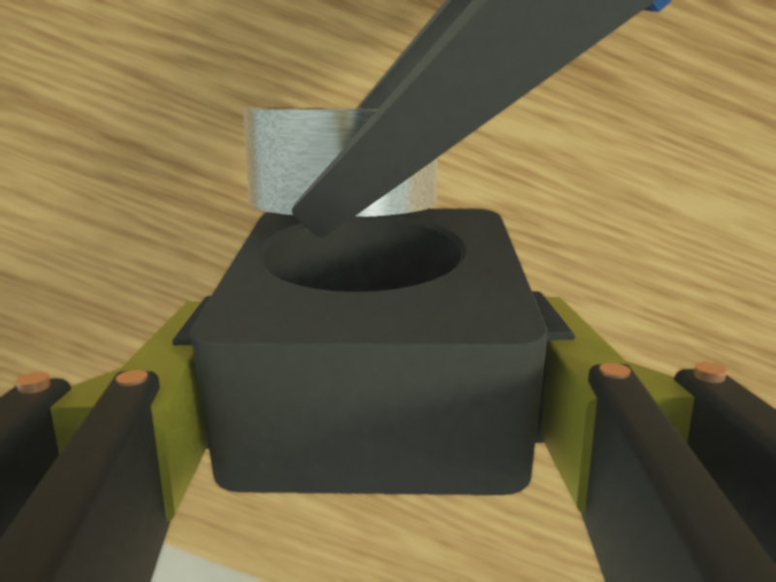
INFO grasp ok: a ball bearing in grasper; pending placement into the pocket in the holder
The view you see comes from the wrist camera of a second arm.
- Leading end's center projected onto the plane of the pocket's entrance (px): [344, 230]
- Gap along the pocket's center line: 7.1 mm
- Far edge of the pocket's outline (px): [360, 215]
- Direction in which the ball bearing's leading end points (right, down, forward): [-0.01, 0.96, 0.28]
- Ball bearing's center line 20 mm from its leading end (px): [342, 110]
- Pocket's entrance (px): [362, 247]
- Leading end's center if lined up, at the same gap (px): [361, 216]
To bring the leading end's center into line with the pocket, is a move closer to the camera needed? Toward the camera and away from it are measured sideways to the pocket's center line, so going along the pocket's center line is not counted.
Yes
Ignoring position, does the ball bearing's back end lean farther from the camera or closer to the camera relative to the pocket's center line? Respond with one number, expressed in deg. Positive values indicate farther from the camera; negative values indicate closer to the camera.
9.3
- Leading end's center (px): [343, 201]
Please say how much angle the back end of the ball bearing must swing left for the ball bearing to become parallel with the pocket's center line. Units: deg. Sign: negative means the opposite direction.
1.5
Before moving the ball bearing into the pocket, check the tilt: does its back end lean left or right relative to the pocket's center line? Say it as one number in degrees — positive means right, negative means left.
1.5
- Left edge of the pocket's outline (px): [263, 250]
